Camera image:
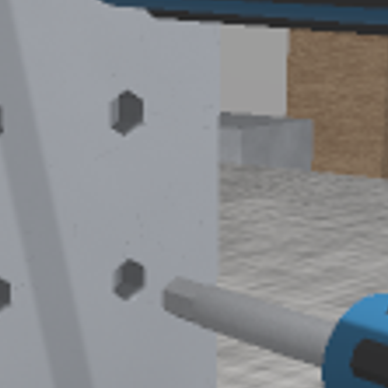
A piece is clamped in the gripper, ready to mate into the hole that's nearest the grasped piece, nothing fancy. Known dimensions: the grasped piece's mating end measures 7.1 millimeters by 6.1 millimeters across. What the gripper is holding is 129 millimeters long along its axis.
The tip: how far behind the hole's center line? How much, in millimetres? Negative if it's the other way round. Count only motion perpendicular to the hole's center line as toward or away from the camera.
0.9
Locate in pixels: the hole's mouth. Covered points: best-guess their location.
[129, 280]
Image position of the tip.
[176, 296]
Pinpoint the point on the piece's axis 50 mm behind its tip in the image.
[364, 357]
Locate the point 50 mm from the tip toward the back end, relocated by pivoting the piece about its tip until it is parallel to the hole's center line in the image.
[364, 357]
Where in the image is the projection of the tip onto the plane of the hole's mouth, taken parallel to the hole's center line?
[133, 282]
